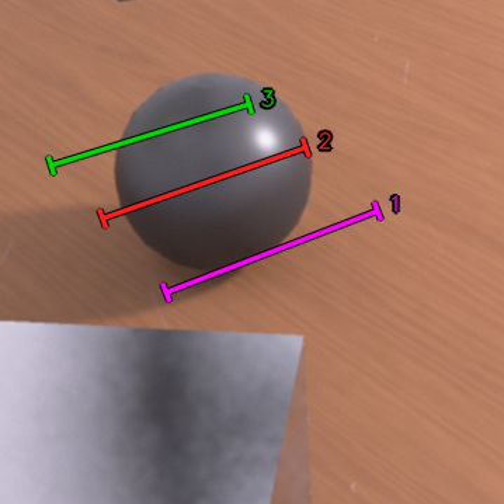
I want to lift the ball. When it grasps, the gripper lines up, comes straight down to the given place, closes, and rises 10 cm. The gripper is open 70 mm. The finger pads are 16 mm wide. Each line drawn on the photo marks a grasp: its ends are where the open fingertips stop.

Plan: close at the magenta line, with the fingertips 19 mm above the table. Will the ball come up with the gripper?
No
